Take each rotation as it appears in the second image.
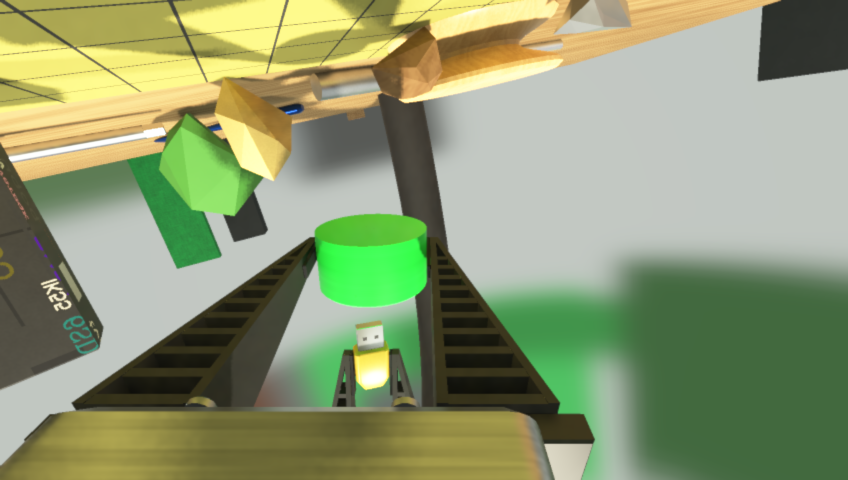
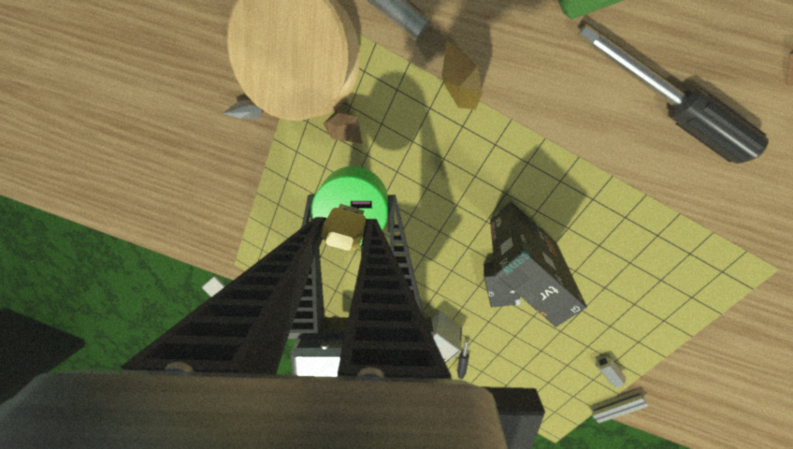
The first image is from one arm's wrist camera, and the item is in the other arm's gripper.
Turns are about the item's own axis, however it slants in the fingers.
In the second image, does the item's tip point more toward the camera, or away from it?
Away
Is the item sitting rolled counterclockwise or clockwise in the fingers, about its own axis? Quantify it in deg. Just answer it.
15° clockwise
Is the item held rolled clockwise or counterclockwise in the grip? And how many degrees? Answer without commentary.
15° clockwise
